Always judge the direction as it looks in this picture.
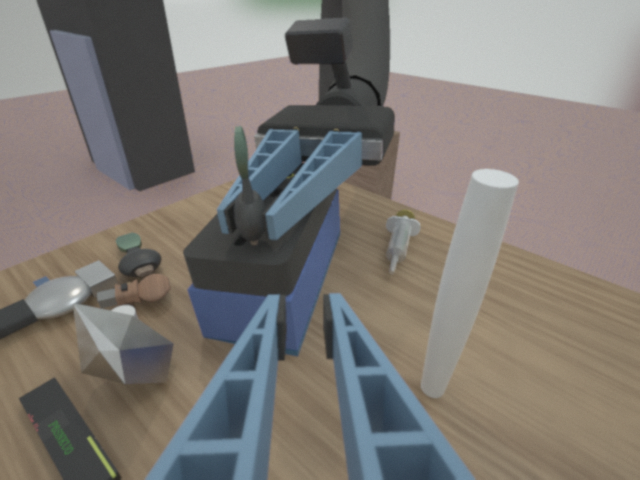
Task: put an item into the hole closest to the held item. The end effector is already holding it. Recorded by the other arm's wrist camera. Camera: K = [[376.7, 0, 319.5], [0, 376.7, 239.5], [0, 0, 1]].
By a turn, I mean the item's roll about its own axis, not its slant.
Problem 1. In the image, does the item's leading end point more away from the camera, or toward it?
away
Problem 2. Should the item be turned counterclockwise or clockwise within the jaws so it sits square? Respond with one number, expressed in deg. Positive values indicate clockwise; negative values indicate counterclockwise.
27
